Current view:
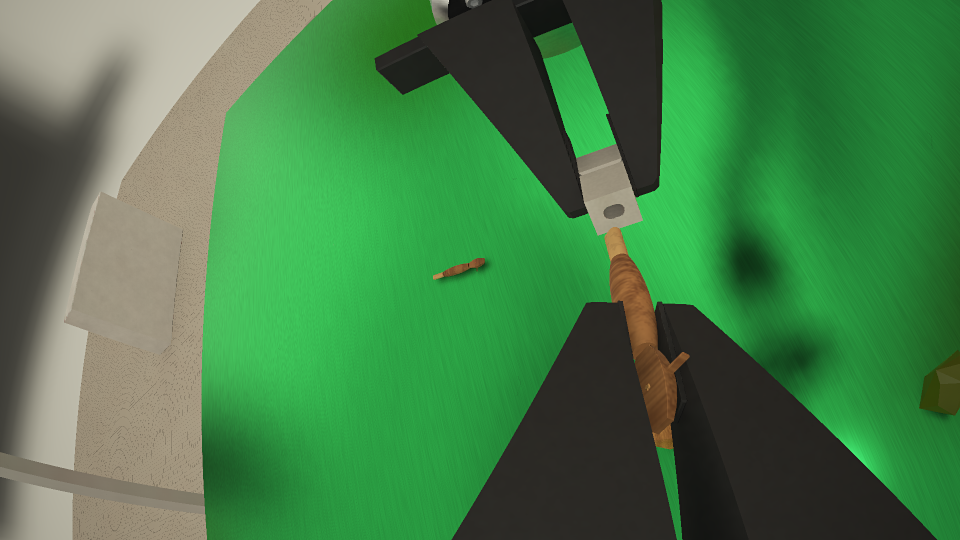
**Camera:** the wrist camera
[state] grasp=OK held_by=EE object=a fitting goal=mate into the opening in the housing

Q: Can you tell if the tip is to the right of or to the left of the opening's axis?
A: Left
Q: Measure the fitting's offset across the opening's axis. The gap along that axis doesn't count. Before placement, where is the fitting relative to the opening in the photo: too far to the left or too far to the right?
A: It's too far to the left.
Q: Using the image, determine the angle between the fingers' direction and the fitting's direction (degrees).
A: 5 degrees
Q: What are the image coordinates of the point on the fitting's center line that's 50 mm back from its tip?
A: [658, 405]
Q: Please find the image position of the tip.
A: [612, 234]
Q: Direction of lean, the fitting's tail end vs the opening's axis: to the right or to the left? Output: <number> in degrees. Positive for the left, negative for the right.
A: -2
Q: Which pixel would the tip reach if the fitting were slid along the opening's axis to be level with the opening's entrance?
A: [609, 221]
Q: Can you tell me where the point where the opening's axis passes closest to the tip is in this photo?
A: [617, 224]
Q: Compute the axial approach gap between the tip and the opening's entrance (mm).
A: 5.4 mm
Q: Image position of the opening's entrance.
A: [614, 211]
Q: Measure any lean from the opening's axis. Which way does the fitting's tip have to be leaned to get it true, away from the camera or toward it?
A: Toward
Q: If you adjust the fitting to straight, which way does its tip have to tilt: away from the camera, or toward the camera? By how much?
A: Toward the camera, 4 degrees
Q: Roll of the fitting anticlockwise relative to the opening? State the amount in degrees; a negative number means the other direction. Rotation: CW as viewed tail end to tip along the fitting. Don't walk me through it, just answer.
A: 37
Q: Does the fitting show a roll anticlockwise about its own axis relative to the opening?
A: Yes
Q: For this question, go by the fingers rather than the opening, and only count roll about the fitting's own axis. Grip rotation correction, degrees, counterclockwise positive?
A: +29°
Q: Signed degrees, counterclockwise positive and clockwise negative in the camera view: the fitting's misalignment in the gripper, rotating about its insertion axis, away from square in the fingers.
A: -29°
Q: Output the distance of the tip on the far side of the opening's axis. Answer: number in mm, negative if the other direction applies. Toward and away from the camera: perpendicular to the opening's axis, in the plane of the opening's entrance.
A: 2.3
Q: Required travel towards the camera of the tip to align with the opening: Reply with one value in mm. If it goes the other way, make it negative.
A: 2.3
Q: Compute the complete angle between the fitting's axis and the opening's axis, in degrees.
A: 5 degrees
